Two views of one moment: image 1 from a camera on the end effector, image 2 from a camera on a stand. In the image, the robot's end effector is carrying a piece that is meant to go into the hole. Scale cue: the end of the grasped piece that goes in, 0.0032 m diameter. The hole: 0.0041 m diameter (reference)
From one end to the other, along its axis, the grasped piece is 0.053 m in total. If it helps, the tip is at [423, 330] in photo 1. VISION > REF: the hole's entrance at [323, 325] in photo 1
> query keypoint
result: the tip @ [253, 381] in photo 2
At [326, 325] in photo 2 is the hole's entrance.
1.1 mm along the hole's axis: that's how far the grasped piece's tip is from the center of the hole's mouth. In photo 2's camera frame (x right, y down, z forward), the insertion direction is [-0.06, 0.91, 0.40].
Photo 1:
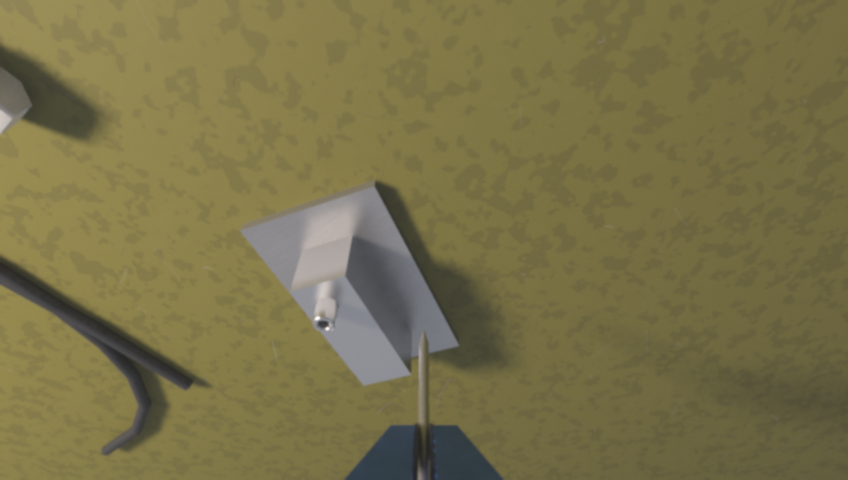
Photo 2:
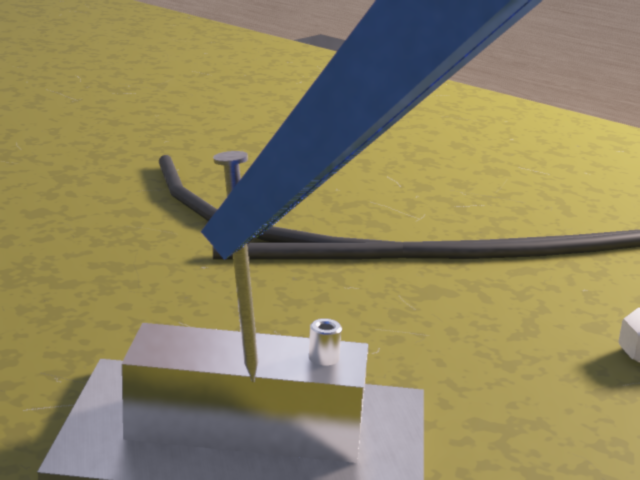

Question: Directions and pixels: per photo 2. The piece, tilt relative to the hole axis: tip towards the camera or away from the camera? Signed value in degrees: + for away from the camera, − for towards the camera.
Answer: -3

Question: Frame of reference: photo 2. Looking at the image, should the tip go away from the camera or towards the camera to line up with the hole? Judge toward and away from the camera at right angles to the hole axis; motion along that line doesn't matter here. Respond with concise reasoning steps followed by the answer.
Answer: Photo 2: tip at [253, 381], hole at [326, 325]
Photo 1: tip at [423, 330], hole at [323, 325]
Let g be the gap along the axis, d the offset away from photo 2's camera, and s the offset to the right in photo 2
s ≈ -16.5 mm
In photo 2 it looks -13.6 mm out along the axis: 0.88 g + 0.47 d + 0.02 s = -13.6
In photo 1 it looks 33.6 mm across the axis (right is positive): -0.75 d - 0.66 s = 33.6
Solving: g = 1.1 mm, d = -30.3 mm
So: away

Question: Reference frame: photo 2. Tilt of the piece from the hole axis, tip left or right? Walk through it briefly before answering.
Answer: Tip at [253, 381]
50 mm back along its center line: [231, 167]
If it were straight, that would be at [260, 172]
The difference has a component of 30.1 px left
At about 4.85 px/mm, that's 30.1 / 4.85 = 6.2 mm
Its tail end leans asin(6.2 / 50) = 7° that way, so its tip points right
So: right

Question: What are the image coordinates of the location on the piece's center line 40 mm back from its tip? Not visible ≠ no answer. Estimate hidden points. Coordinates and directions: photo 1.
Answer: [424, 450]

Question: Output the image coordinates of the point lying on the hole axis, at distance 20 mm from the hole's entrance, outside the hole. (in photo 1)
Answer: [313, 374]

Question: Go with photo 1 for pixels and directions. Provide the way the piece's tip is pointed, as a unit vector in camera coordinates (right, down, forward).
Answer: [0.00, -0.74, 0.68]

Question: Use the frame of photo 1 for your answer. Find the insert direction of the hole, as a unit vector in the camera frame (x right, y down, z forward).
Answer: [0.00, -0.63, 0.77]

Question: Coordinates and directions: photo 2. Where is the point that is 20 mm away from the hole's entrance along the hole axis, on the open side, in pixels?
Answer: [330, 253]

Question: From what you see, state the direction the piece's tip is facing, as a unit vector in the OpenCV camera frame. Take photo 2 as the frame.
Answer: [0.07, 0.94, 0.35]

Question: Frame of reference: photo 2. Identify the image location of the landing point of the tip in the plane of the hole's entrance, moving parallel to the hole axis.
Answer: [253, 386]

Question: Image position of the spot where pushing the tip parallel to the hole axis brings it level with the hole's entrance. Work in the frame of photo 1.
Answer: [423, 328]

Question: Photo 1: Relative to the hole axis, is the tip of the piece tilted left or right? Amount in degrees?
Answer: left, 1°
